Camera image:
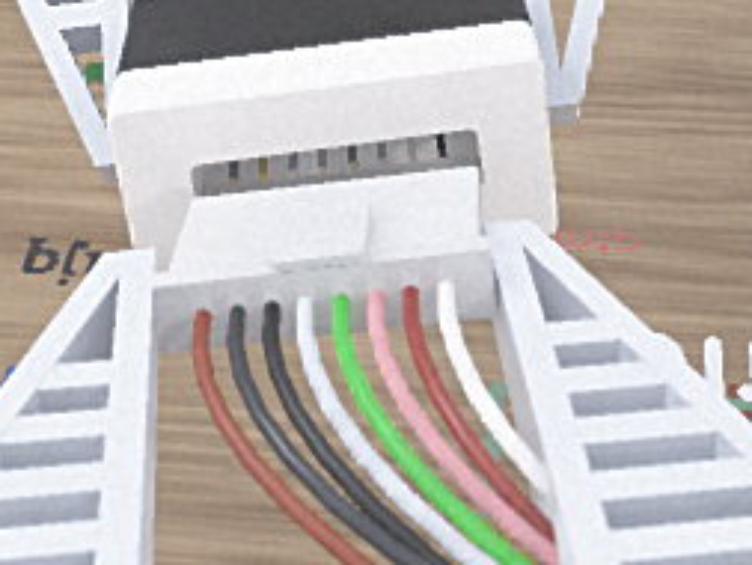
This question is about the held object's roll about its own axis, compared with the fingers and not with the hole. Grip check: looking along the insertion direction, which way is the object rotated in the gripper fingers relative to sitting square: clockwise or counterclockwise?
Counterclockwise
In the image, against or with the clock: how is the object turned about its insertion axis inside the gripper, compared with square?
against the clock
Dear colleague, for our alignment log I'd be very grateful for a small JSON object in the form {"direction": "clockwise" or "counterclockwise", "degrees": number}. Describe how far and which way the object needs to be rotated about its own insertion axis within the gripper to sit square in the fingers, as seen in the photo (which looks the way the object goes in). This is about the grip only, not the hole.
{"direction": "clockwise", "degrees": 6}
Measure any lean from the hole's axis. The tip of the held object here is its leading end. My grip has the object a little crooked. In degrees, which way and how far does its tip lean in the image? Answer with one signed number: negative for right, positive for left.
-5°
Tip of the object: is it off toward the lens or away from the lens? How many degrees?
Away from the lens, 4°
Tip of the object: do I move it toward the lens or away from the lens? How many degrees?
Toward the lens, 4°
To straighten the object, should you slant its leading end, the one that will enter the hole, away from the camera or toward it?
toward
